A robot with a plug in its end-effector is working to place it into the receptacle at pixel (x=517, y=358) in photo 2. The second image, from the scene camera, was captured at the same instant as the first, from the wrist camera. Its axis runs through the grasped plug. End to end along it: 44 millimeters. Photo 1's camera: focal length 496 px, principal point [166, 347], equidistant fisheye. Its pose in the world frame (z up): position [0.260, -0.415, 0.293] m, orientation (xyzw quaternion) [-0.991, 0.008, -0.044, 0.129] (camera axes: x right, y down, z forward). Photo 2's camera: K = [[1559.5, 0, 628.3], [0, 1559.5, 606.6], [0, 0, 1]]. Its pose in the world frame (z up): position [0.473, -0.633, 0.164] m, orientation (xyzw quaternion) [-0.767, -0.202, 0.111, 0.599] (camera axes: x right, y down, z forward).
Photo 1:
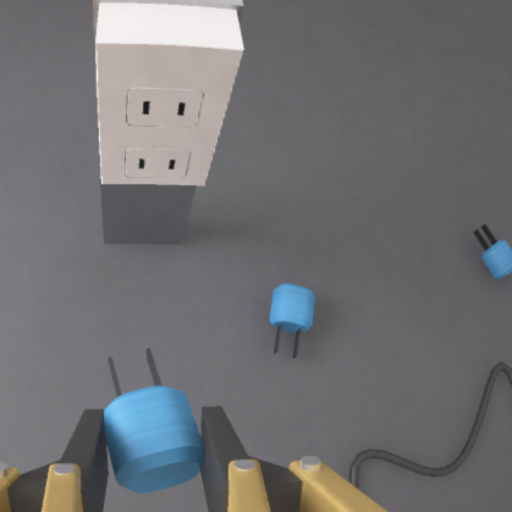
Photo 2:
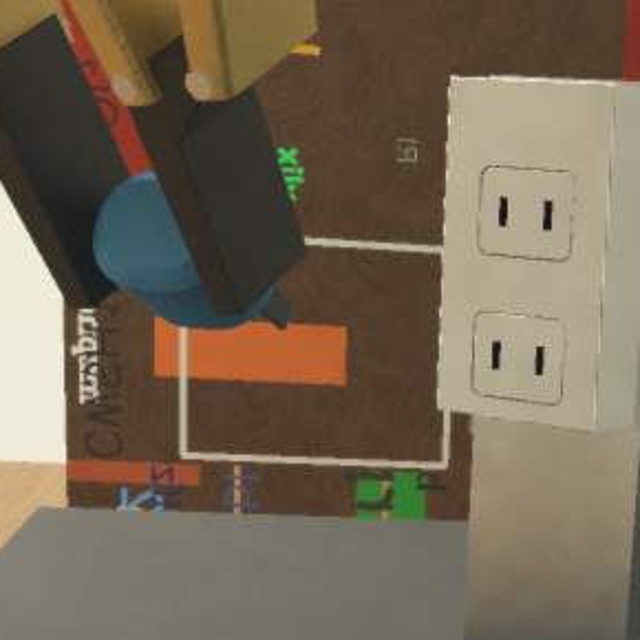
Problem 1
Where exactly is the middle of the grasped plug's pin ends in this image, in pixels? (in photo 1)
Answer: [129, 357]

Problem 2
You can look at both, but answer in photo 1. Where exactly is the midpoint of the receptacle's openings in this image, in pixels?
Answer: [156, 164]

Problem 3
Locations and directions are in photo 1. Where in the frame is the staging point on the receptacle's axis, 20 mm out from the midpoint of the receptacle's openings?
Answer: [157, 203]

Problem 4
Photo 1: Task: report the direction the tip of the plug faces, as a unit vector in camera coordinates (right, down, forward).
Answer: [-0.26, -0.76, 0.60]

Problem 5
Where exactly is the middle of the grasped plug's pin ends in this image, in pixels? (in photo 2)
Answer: [257, 313]

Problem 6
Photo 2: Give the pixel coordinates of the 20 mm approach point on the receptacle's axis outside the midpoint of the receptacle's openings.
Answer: [475, 363]

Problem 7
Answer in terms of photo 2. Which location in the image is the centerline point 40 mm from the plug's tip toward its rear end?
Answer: [165, 233]

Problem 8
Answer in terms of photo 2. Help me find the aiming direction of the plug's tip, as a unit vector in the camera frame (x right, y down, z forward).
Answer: [0.18, 0.18, 0.97]

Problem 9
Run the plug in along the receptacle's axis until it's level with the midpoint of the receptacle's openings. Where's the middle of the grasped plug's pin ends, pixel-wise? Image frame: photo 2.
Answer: [480, 301]

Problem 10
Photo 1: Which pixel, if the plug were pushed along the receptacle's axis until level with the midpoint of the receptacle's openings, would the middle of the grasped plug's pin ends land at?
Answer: [129, 144]

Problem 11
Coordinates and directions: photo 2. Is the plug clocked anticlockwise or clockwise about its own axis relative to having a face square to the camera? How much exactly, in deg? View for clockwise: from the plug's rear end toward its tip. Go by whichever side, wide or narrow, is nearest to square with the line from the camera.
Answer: Anticlockwise, 33 degrees

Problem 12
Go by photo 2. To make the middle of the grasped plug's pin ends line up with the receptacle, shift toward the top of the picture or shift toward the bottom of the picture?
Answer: Down

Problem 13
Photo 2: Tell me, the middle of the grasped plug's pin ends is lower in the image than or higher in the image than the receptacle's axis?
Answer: Higher

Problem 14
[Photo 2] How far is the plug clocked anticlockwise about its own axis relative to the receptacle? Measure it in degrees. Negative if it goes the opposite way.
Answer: +4

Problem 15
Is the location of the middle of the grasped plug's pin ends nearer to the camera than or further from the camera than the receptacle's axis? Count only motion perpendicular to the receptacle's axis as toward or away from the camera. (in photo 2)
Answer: Further

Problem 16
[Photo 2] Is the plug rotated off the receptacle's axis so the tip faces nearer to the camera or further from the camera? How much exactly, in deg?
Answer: Further, 17 degrees
